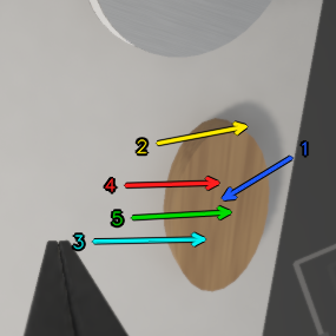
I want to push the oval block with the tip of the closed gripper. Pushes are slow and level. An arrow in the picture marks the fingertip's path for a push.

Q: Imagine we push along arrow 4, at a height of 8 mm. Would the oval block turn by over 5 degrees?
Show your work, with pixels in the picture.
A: The push goes from (126, 185) to (216, 182).
In the picture, it goes mostly right.
The center of mass is at (213, 208).
The push's line passes above the center of mass.
Pushing right, above the center of mass, turns it clockwise.
Answer: Yes
